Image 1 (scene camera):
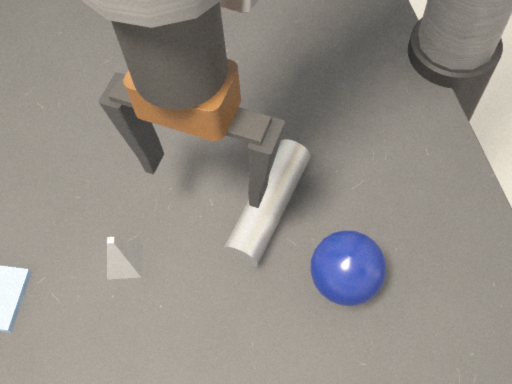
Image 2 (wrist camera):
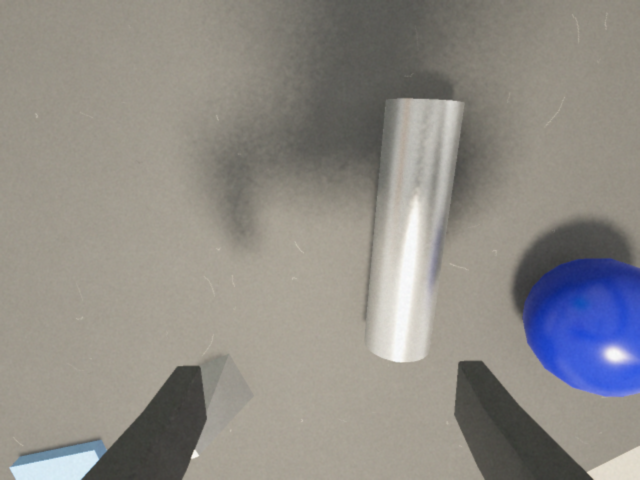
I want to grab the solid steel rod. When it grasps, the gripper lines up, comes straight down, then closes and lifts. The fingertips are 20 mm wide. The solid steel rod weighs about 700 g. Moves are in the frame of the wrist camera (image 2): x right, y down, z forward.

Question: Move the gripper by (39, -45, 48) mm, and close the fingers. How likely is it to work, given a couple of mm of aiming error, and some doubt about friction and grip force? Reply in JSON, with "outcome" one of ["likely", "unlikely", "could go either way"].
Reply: {"outcome": "unlikely"}

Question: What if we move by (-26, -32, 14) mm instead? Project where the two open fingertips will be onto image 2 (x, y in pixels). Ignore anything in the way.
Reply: (141, 285) and (366, 281)
